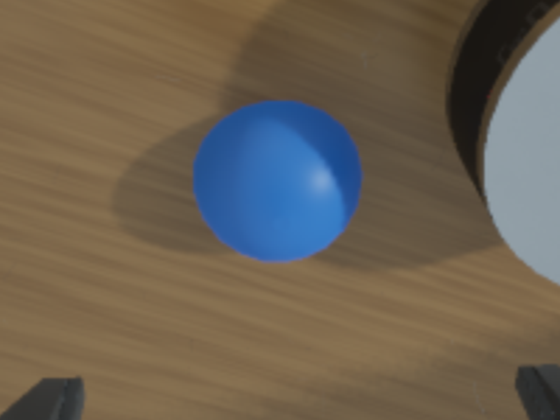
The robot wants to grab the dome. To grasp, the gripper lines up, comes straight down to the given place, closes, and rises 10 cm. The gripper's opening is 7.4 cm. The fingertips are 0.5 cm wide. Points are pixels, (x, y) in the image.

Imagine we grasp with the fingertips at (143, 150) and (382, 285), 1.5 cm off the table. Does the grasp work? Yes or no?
No
